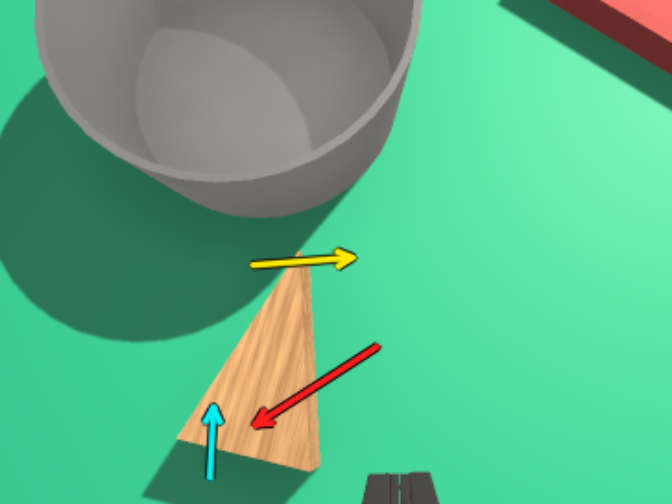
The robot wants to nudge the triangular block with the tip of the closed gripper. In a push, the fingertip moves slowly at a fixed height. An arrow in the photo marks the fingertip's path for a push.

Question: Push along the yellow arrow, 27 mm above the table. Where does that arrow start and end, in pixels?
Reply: From (252, 265) to (352, 257)

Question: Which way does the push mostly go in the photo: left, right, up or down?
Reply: right

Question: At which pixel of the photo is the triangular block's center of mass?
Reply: (270, 386)

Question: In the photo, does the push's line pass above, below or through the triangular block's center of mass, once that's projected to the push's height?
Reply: Above it

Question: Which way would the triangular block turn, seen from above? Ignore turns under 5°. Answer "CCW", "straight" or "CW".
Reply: CW
